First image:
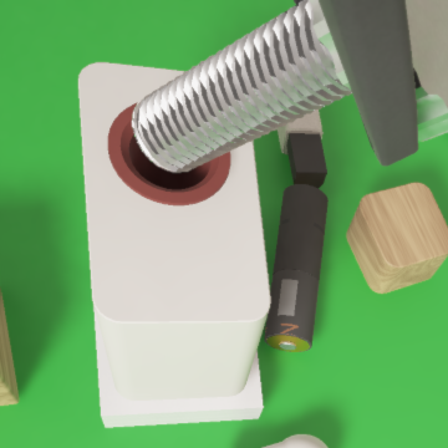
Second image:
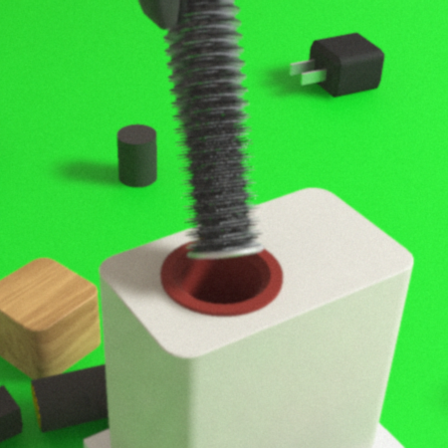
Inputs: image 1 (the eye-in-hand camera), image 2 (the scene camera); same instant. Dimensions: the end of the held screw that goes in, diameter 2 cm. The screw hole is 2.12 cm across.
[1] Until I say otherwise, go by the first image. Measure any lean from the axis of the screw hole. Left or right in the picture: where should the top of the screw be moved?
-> Left
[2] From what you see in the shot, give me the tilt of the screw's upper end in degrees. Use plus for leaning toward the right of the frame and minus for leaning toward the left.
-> 32°
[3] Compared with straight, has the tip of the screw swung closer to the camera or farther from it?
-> farther
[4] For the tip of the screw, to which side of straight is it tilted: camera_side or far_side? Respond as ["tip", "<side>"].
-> ["tip", "far_side"]
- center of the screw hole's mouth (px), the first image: (170, 150)
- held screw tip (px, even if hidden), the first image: (165, 135)
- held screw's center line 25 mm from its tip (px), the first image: (223, 104)
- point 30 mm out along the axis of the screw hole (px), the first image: (170, 74)
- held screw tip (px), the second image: (225, 254)
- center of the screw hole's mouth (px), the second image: (221, 272)
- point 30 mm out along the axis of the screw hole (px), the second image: (226, 172)
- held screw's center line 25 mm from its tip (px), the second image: (215, 154)
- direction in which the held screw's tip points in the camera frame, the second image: [0.11, 0.99, 0.11]
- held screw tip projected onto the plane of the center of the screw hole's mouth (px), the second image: (224, 275)
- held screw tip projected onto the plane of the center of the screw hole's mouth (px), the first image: (165, 150)
